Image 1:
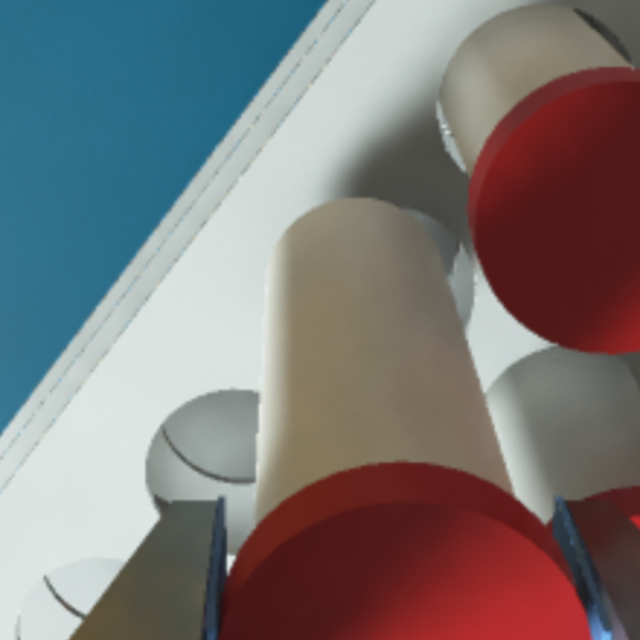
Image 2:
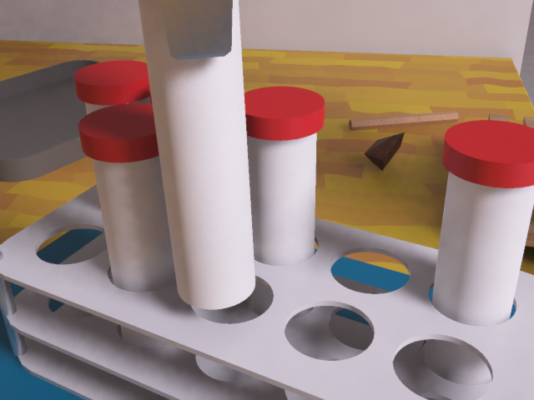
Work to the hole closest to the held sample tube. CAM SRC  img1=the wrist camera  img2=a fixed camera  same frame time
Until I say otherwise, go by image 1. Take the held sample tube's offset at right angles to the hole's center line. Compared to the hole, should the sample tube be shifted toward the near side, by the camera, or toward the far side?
Toward the far side, 5 mm.
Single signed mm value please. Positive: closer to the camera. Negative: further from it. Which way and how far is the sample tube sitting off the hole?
5
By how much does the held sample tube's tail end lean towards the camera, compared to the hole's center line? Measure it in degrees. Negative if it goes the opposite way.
1
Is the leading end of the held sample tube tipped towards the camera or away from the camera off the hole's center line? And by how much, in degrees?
Away, 1°
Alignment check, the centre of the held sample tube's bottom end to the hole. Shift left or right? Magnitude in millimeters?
Right, 3 mm
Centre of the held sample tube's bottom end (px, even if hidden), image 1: x=355, y=282
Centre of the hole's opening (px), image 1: x=380, y=297
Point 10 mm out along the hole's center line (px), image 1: x=385, y=323
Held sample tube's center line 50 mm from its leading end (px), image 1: x=374, y=435
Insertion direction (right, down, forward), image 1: [0.00, -0.36, 0.93]
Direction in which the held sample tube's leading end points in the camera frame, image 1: [0.00, -0.34, 0.94]
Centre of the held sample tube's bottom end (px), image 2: x=216, y=287
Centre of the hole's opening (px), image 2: x=231, y=296
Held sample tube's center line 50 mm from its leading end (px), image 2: x=201, y=131
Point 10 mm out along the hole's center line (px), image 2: x=230, y=269
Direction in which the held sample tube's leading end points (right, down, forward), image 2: [0.04, 0.87, 0.50]
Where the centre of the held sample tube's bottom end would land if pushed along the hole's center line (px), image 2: x=218, y=305
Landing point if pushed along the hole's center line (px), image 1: x=353, y=265
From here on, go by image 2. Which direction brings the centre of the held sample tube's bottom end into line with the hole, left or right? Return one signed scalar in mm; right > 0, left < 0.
4
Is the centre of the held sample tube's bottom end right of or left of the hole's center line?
Left
